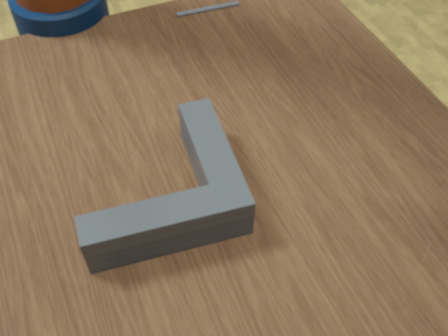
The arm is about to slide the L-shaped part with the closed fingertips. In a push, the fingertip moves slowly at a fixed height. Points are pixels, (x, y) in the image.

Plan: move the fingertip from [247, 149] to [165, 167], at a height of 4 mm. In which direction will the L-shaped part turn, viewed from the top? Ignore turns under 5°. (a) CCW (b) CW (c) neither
a
